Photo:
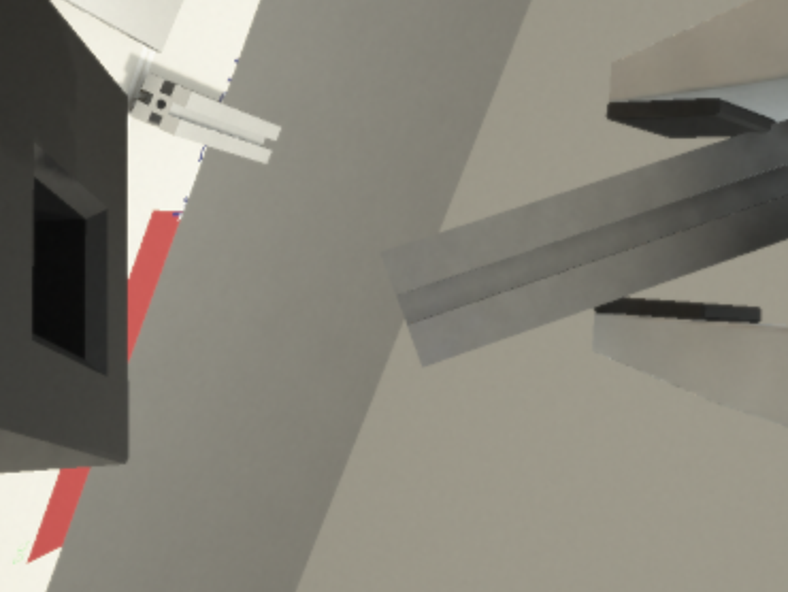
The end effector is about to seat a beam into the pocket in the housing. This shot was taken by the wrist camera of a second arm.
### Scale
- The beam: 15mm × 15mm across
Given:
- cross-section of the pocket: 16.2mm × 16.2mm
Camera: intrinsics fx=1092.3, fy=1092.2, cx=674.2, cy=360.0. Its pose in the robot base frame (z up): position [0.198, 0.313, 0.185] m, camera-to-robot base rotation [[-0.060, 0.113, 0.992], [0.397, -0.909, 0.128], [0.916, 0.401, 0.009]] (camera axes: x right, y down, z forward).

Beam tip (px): (401, 309)
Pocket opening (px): (73, 267)
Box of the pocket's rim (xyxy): [39, 165, 102, 358]
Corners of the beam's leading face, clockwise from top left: (379, 252), (382, 256), (421, 361), (422, 367)
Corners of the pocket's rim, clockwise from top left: (41, 165), (102, 218), (102, 358), (39, 326)
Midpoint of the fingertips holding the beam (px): (632, 213)
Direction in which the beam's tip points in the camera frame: [-0.92, 0.34, -0.20]
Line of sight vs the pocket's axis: 70°
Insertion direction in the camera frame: [-0.99, 0.06, -0.15]
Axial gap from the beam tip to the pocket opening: 31.2 mm
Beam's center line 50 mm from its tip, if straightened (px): (776, 288)
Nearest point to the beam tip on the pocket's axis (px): (379, 253)
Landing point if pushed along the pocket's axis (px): (146, 324)
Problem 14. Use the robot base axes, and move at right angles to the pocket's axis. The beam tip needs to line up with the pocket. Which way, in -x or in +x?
-x
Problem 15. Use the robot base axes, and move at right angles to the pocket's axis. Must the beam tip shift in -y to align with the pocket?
No
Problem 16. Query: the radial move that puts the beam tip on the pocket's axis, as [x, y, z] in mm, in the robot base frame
[-22.9, 3.1, 0.6]
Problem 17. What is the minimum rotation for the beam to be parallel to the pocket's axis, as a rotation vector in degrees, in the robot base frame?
[16, -2, -1]
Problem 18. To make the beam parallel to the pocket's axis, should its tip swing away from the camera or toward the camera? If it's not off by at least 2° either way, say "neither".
Away
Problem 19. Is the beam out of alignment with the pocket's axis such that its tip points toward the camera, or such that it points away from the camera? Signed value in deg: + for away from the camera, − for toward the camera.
-5
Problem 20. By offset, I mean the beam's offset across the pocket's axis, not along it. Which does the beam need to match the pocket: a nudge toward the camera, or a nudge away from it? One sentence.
It needs a nudge toward the camera.
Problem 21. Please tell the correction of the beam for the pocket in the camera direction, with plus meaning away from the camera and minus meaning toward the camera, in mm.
-22.1 mm
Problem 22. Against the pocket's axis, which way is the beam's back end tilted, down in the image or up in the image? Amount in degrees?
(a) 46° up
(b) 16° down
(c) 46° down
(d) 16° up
d
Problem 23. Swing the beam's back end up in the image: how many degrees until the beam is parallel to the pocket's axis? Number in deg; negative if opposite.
-16
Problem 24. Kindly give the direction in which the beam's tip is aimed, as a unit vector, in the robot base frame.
[-0.11, -0.70, -0.71]
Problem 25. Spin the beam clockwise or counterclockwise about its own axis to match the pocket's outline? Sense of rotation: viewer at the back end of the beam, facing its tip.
Clockwise
